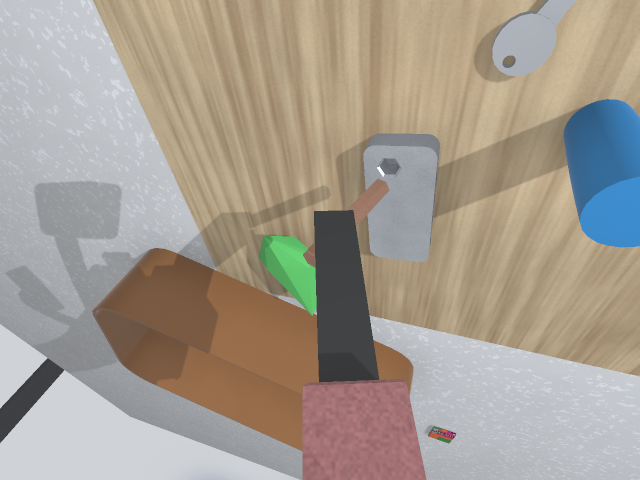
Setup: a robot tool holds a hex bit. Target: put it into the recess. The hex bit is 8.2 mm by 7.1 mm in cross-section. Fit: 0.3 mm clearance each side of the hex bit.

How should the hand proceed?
Tilt the hex bit's back end 17° right and 5° toward the camera, pivoting on its tip. Twist it 9° counterclockwise, as seen from its back end. Shift the hex bit 2.7 mm toward the camera. Then slide it straight in.
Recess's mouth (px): (389, 168)
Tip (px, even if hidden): (381, 186)
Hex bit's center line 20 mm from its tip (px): (356, 212)
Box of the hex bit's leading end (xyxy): [374, 179, 388, 193]
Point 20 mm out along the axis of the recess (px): (379, 194)
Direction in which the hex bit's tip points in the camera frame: [0.58, -0.62, 0.53]
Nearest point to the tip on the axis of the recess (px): (384, 181)
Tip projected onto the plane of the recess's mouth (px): (386, 172)
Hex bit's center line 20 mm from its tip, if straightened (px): (370, 215)
